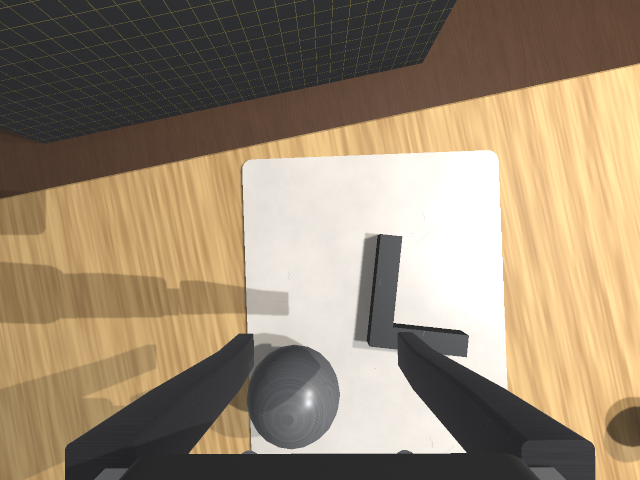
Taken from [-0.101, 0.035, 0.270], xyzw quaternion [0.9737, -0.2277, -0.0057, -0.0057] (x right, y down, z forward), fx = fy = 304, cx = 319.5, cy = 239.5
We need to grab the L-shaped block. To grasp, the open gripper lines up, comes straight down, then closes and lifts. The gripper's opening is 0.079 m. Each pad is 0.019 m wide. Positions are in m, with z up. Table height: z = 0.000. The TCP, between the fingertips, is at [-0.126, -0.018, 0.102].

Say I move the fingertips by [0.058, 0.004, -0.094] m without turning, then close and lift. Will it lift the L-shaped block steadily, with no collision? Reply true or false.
true

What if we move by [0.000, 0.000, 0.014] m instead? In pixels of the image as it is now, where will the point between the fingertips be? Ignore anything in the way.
[325, 359]

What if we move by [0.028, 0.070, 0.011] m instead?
[314, 211]

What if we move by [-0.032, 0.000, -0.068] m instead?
[287, 337]

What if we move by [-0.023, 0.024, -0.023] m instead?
[275, 318]

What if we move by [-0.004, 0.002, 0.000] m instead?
[317, 350]

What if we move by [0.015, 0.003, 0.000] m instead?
[346, 332]

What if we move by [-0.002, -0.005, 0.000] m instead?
[325, 359]

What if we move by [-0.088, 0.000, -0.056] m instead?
[217, 375]
